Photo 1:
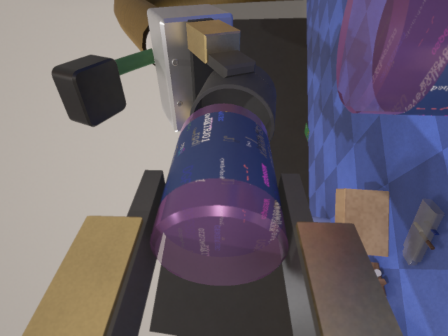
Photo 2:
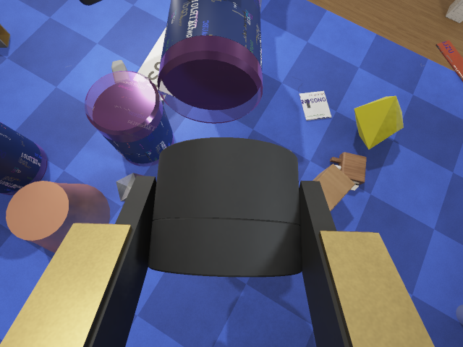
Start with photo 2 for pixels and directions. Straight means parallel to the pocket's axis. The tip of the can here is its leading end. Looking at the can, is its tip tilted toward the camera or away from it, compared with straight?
toward
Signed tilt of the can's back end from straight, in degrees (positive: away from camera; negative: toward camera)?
+9°
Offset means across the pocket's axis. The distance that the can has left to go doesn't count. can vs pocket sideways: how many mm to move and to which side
9 mm, right
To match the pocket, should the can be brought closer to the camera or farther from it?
Closer
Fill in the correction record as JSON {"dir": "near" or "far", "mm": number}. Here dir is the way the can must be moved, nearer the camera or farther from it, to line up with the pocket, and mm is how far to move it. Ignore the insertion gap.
{"dir": "near", "mm": 1}
